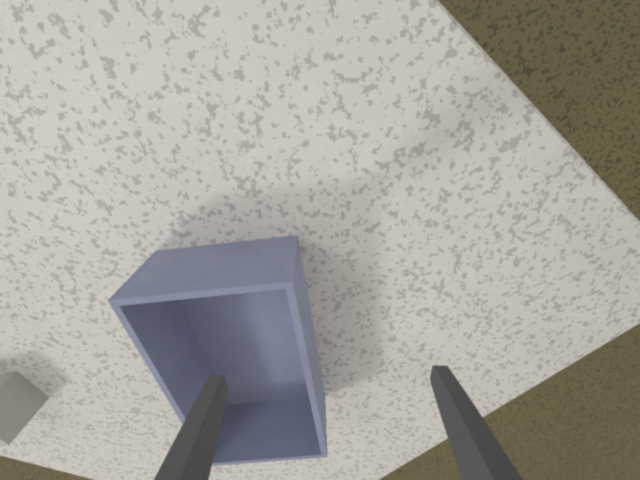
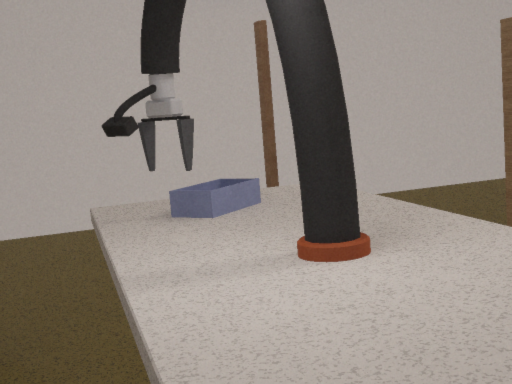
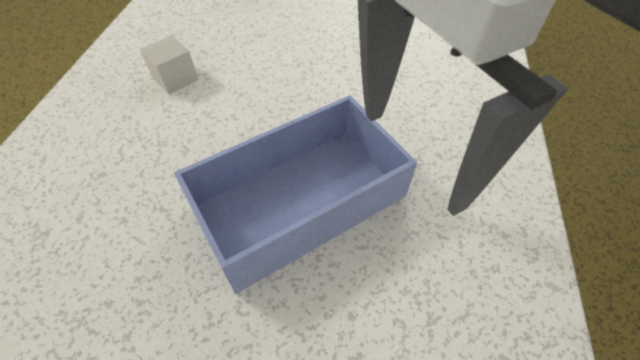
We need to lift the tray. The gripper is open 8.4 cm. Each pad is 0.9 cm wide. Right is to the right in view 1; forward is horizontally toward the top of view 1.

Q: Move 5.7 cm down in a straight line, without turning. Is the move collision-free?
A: Yes
